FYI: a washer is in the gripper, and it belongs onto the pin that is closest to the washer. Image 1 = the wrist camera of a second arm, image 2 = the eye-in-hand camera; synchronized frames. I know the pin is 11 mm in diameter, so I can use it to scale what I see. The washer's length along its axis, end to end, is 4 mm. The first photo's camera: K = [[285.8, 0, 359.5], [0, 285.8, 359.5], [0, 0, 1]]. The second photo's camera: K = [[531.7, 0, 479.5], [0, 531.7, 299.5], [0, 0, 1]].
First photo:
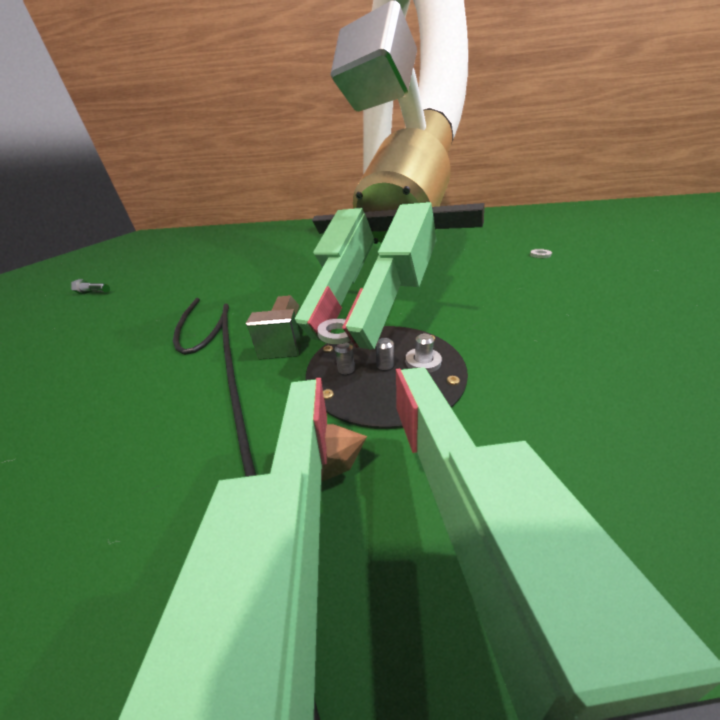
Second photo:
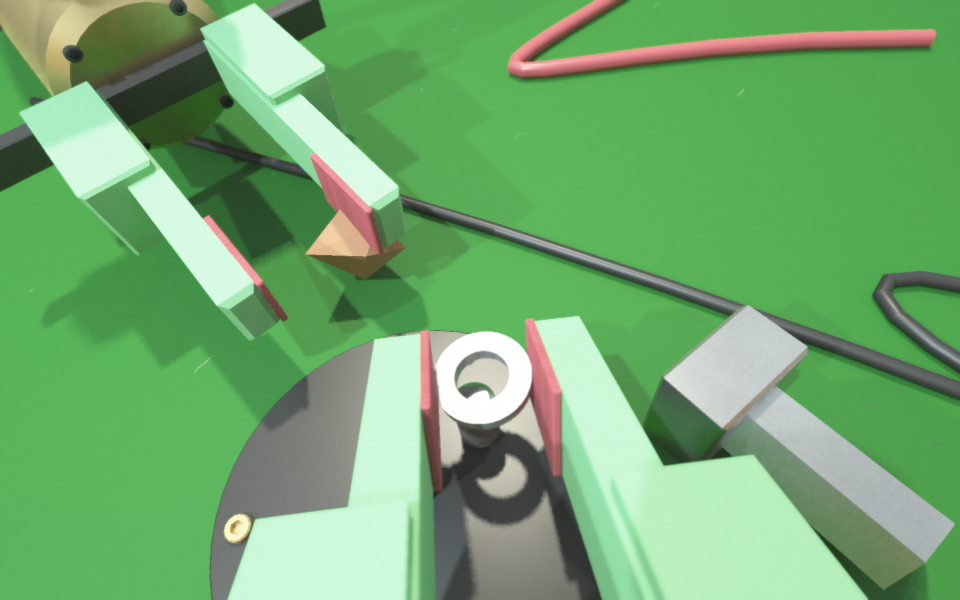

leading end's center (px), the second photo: [484, 383]
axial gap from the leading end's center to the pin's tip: 7.3 mm
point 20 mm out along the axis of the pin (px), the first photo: [339, 315]
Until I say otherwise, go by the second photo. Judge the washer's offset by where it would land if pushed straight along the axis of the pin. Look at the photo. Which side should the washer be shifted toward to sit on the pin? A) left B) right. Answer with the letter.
A
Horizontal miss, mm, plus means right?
3.4 mm
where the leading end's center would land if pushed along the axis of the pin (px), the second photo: [487, 396]
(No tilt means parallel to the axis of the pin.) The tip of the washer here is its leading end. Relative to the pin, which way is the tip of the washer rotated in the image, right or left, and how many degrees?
Right, 5 degrees
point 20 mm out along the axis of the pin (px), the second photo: [463, 358]
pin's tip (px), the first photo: [343, 345]
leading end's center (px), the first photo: [337, 334]
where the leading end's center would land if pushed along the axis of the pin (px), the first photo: [338, 344]
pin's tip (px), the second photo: [473, 399]
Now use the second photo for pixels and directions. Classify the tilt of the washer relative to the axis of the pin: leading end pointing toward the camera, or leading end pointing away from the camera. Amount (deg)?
1° away
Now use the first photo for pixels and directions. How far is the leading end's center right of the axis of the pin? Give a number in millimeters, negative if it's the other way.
-2.9
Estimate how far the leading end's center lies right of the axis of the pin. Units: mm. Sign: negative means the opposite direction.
-2.9
